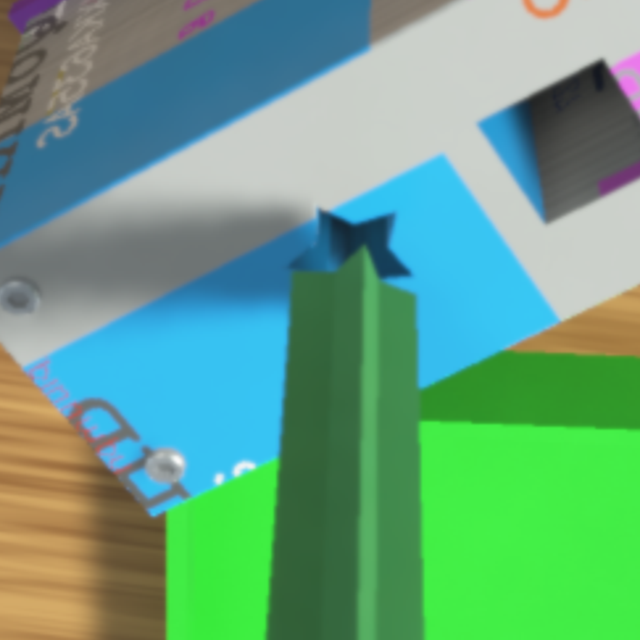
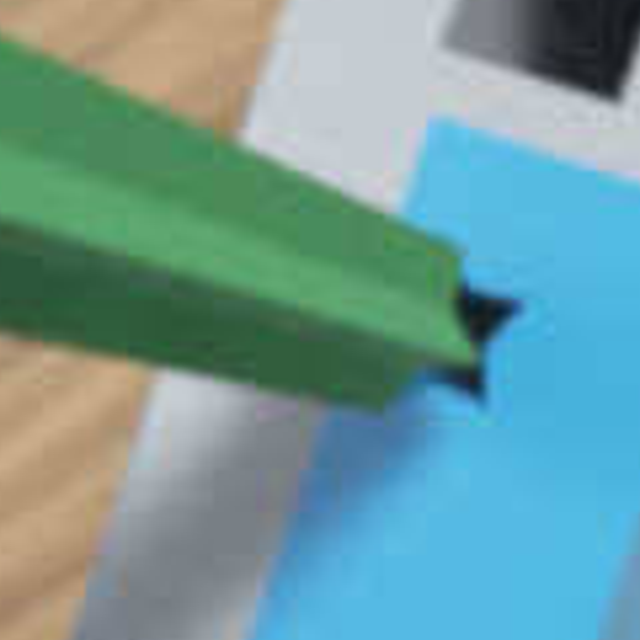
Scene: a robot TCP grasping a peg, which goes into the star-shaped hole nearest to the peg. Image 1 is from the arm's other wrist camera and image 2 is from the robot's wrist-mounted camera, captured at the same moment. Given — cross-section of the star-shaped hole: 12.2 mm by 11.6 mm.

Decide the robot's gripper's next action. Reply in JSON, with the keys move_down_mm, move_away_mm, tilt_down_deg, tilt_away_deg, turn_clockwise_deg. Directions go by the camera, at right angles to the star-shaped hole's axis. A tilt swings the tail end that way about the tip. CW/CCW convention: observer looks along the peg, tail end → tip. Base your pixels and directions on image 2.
{"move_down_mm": 0.0, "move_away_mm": 0.0, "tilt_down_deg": 0, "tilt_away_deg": 0, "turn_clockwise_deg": 28}
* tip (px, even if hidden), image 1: x=350, y=295
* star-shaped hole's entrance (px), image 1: x=351, y=255
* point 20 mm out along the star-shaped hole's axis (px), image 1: x=347, y=389
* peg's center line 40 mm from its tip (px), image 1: x=341, y=615
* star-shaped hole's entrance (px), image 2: x=436, y=331
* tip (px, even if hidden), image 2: x=403, y=320
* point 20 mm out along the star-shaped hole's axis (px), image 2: x=321, y=292
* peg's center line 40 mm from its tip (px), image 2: x=103, y=219
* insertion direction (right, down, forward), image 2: [0.33, -0.02, 0.94]
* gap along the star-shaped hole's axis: 6 mm
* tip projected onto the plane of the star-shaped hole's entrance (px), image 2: x=436, y=331
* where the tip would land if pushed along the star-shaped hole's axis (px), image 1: x=351, y=255
